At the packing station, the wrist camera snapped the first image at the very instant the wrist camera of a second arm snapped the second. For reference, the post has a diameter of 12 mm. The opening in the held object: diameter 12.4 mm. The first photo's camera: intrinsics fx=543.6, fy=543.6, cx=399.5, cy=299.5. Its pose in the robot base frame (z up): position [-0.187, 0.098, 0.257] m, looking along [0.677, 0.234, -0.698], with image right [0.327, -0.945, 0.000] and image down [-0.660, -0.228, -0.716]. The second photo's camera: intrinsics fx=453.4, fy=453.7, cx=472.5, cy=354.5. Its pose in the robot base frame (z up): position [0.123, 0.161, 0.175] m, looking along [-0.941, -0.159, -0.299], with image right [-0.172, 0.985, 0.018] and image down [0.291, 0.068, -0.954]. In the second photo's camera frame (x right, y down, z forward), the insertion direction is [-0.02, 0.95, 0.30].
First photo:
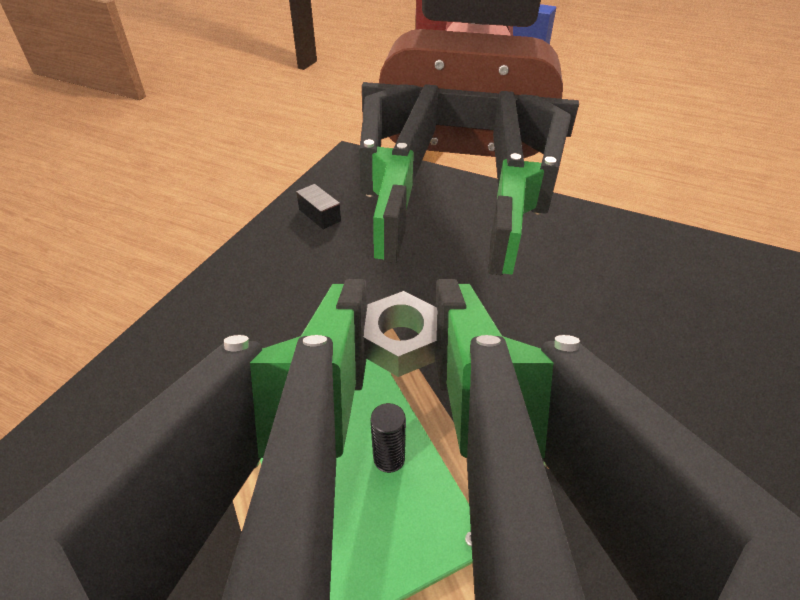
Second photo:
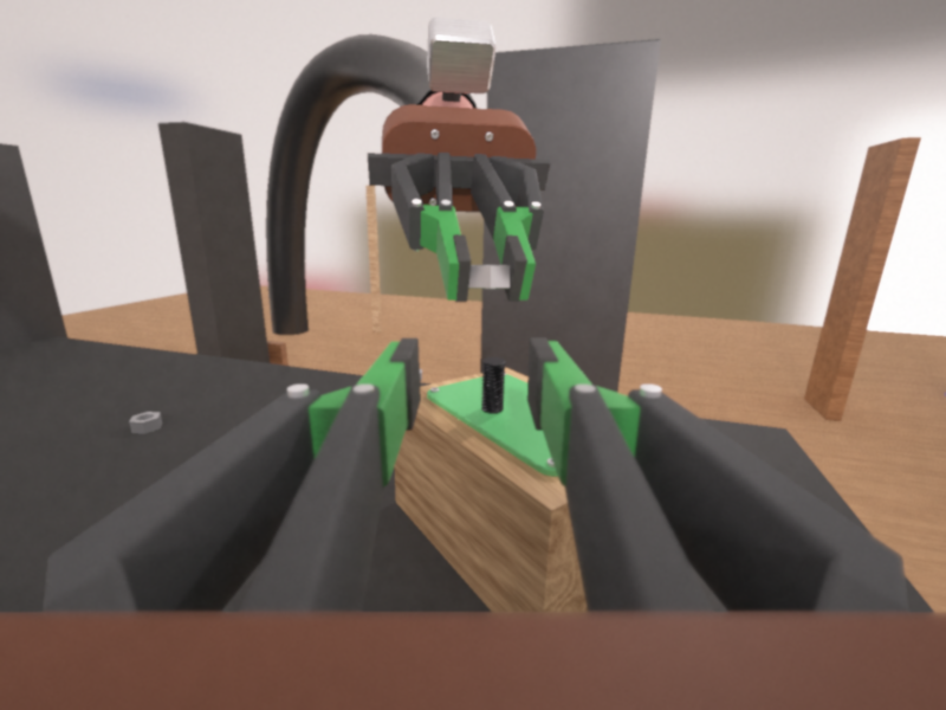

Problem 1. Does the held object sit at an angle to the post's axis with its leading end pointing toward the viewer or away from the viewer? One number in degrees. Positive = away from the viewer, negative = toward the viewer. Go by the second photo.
-5
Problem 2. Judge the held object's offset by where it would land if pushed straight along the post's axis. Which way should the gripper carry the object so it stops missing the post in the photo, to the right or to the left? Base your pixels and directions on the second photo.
It should carry it to the right.
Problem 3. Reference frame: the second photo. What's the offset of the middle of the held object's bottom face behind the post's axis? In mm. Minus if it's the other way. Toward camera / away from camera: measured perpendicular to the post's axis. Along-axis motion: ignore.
-1
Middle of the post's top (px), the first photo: (388, 417)
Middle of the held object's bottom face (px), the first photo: (401, 344)
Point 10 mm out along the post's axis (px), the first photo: (387, 399)
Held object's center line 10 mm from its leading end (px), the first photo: (401, 322)
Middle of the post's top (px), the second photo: (494, 360)
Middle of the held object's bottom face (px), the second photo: (487, 287)
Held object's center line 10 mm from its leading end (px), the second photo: (487, 265)
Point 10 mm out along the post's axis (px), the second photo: (494, 341)
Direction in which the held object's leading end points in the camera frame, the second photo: [-0.01, 0.98, 0.21]
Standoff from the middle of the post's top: 37 mm
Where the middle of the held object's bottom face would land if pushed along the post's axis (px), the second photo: (485, 360)
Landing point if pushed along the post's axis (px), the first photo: (401, 417)
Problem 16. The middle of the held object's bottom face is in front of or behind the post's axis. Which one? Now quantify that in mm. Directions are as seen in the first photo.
0 mm
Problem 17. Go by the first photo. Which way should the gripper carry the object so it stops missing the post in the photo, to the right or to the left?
It should carry it to the left.
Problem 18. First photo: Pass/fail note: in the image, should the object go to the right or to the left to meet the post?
To the left
